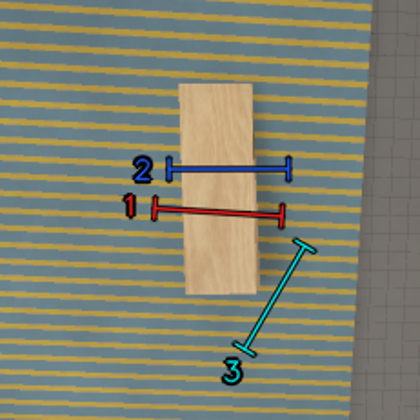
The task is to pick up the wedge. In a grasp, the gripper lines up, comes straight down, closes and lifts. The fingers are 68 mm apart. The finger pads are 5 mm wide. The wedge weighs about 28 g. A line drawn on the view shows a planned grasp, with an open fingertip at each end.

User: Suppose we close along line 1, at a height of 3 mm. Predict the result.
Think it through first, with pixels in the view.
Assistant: Open fingertips: [154, 208] and [281, 216]
Way in: clear.
The fingers overlap it by 12 mm from their tips.
Width at the pads: 36 mm
Once gripped, the pads press on it head-on.
Weight: about 28 g
Center of mass: [221, 216], 2 mm horizontally from the middle of where it's gripped
The pads can hold that.
Answer: It's held firmly, and lifts cleanly.
